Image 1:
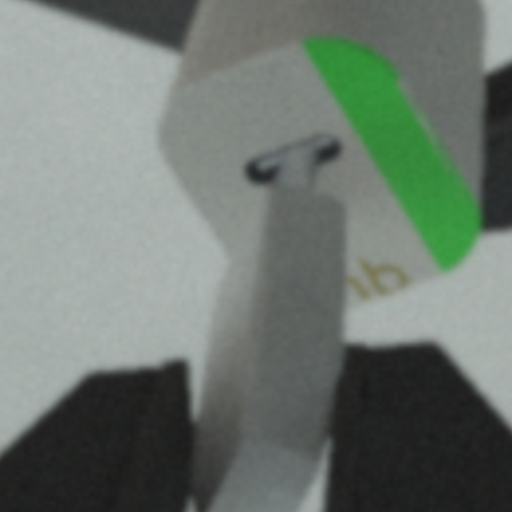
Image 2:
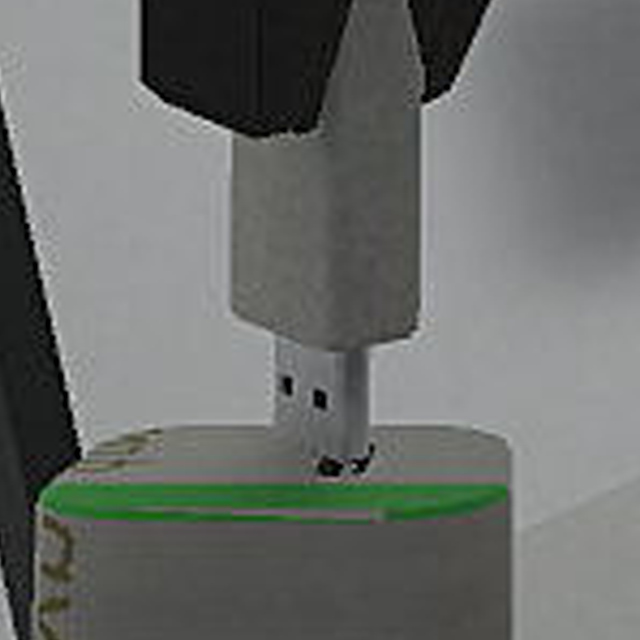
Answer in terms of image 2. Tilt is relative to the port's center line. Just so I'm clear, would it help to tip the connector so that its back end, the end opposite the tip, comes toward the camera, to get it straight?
No
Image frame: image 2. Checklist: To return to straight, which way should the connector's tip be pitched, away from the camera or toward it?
The tip should be pitched 6.0° toward the camera.
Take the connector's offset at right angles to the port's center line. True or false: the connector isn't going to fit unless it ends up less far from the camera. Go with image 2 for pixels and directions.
True
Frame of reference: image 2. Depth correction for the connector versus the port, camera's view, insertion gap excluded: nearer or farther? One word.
nearer
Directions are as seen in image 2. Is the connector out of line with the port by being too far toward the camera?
No
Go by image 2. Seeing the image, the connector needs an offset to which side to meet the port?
The right
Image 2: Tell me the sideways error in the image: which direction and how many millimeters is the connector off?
Left, 1.5 mm
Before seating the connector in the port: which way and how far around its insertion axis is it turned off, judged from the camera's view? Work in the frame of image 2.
counterclockwise 40.0°
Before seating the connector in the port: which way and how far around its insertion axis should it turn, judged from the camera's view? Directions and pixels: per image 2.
clockwise 40.0°
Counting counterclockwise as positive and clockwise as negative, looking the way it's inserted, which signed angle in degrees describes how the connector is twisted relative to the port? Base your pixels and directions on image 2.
40.0°
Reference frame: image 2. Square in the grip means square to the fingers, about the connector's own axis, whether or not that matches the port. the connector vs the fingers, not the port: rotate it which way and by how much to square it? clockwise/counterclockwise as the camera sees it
counterclockwise, 27.6°
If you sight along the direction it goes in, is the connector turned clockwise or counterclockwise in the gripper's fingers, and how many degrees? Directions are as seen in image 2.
Clockwise, 27.6 degrees
